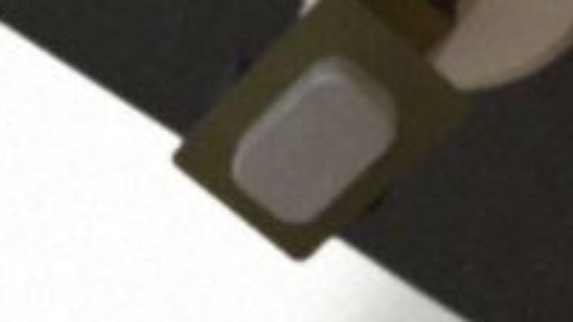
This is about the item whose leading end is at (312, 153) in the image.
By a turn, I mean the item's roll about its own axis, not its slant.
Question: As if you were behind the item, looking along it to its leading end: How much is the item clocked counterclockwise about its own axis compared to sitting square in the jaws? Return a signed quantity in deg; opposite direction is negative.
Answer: 12.0
